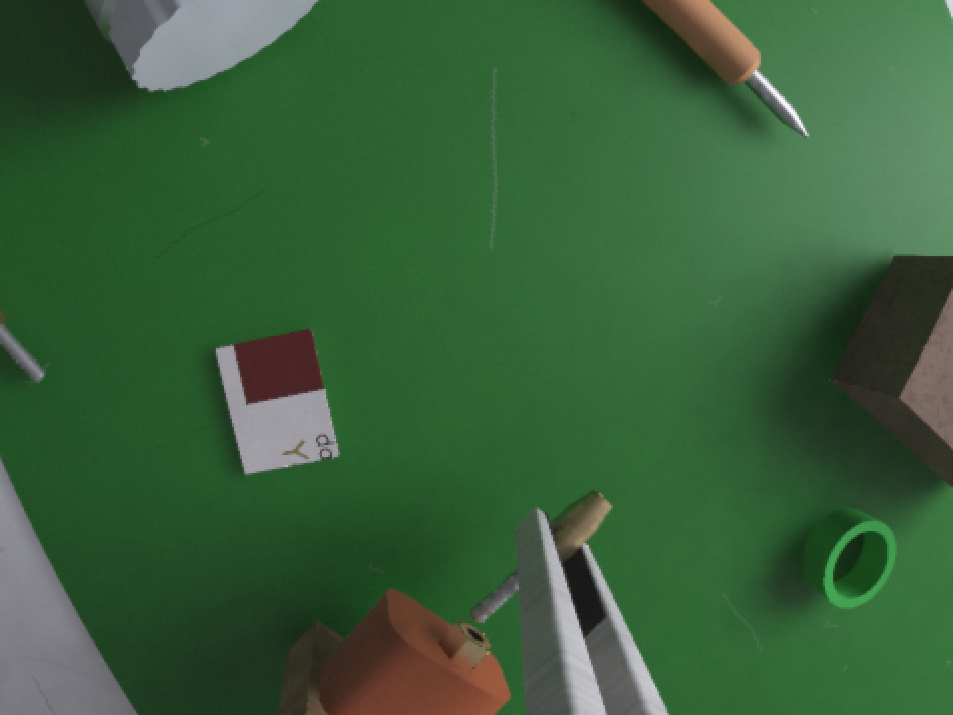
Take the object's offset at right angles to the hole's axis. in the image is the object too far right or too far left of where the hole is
too far left
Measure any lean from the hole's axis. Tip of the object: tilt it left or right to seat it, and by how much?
Right by 6°
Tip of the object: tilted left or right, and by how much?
Left by 6°
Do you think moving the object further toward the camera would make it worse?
No
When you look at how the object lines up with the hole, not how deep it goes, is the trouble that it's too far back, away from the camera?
Yes
